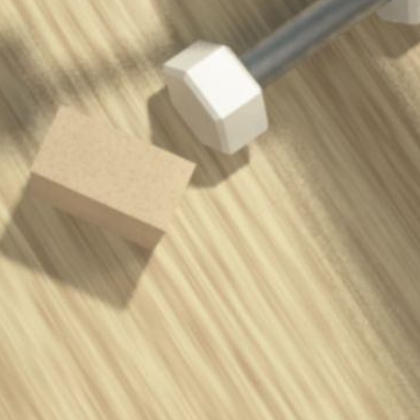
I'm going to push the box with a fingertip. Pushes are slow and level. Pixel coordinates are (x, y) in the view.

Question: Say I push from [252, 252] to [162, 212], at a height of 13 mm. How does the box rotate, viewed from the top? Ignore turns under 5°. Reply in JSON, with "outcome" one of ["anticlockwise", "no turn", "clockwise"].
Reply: {"outcome": "no turn"}

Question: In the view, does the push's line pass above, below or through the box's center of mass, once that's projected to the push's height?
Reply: Through it

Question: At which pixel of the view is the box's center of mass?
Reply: [109, 180]

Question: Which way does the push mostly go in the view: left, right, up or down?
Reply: left
